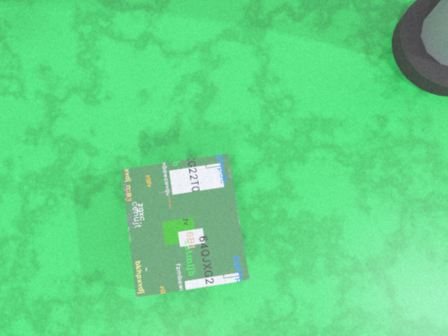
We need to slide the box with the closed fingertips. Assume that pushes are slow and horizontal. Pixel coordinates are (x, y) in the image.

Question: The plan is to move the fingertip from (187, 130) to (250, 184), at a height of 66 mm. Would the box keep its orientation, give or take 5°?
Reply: No.
